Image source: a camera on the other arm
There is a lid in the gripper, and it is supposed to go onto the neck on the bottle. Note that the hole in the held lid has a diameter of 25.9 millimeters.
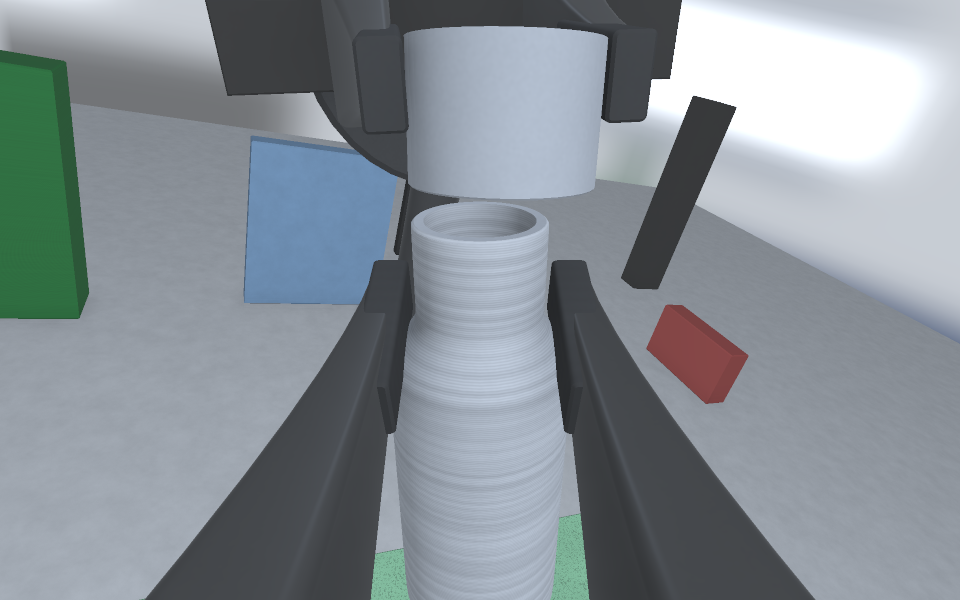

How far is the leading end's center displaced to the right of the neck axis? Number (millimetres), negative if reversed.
4

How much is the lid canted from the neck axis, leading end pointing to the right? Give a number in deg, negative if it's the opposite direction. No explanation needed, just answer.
-1

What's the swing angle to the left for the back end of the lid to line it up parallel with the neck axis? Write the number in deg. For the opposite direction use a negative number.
1

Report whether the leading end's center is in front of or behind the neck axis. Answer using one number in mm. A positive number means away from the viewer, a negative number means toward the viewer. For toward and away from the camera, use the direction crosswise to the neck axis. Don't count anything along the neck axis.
-5

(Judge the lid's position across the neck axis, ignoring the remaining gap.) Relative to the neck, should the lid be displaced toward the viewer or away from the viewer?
Away from the viewer

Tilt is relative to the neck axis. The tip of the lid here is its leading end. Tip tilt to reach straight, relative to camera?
5° away from the camera.

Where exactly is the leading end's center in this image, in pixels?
(500, 184)

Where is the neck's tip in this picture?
(479, 219)

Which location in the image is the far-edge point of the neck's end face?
(481, 201)

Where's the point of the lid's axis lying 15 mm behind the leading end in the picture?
(503, 85)

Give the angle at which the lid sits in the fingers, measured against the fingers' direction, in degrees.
81

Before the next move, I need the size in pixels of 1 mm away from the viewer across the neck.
1.7

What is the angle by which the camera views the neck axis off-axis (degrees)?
73

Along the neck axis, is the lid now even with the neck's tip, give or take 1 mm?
No

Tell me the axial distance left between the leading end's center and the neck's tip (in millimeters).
8

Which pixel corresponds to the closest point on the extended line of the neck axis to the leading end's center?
(479, 177)

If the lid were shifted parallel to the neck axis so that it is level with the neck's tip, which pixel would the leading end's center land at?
(500, 228)

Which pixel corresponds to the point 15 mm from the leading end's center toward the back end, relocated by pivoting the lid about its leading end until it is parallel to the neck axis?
(502, 86)
